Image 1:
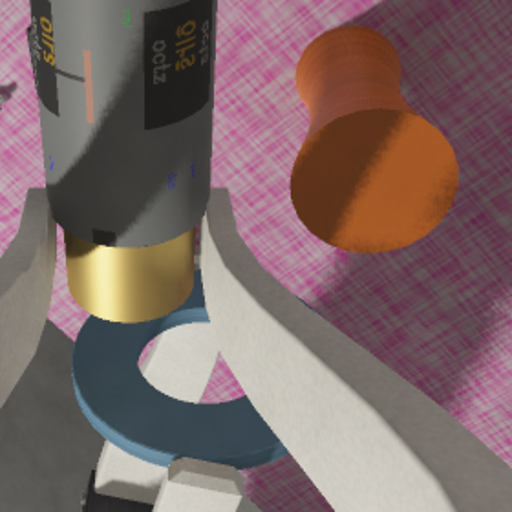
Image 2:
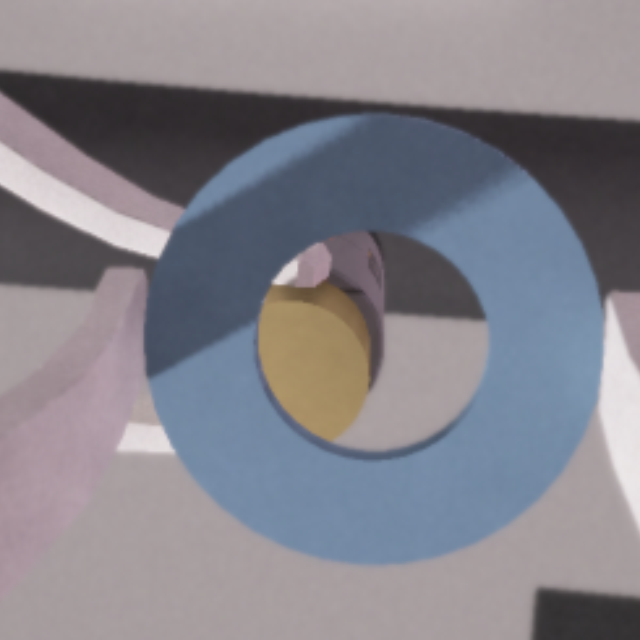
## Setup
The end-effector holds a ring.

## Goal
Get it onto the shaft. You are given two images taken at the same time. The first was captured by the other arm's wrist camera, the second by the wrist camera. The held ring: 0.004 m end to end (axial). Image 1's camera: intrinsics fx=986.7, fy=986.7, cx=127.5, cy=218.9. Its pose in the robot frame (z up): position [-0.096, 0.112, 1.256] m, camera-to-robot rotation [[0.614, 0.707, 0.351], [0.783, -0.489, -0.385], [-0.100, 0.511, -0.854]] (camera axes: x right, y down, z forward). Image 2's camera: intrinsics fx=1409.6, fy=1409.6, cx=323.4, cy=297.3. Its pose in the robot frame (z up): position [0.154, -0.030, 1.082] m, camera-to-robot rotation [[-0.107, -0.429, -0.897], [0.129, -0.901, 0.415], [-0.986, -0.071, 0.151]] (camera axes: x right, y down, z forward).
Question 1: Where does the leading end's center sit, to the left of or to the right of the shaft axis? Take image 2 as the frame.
right
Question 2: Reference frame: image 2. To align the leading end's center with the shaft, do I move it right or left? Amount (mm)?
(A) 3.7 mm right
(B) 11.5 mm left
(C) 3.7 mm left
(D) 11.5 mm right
B
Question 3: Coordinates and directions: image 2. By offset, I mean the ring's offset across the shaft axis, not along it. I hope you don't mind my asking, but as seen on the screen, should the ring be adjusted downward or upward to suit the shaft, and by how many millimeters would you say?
Downward, 12.8 mm
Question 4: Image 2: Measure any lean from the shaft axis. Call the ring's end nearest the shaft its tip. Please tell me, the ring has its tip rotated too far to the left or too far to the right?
Too far to the right.
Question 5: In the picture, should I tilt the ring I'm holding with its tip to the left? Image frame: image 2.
Yes
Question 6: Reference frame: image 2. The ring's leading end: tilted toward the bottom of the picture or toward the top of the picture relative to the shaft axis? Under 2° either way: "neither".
neither
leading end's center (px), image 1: (204, 353)
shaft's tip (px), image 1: (130, 278)
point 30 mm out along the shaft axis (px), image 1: (133, 395)
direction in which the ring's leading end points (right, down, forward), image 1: [-0.04, -0.81, -0.59]
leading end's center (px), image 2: (372, 339)
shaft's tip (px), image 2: (290, 377)
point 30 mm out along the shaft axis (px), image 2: (275, 445)
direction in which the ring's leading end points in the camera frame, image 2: [0.07, -0.19, 0.98]
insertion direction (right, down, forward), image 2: [0.04, -0.22, 0.98]
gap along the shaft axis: 28.6 mm
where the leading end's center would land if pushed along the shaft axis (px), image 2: (373, 288)
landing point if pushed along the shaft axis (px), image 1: (209, 242)
